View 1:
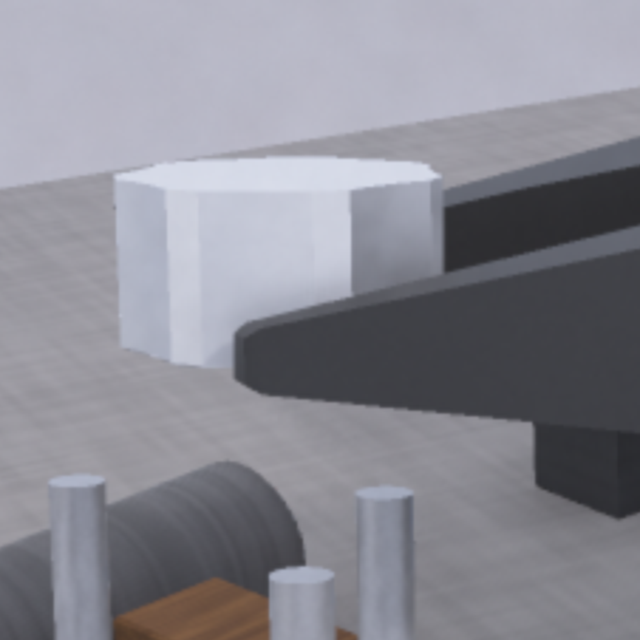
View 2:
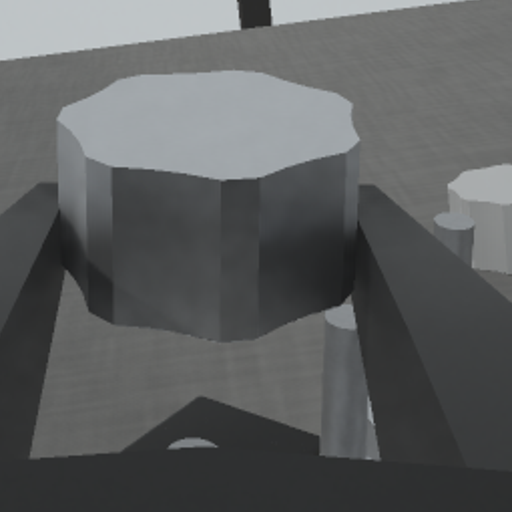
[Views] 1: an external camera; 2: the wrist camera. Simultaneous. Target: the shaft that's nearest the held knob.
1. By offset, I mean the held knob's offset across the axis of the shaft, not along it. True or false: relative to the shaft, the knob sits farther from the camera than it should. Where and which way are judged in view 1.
True
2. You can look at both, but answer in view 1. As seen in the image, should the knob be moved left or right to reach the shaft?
Right
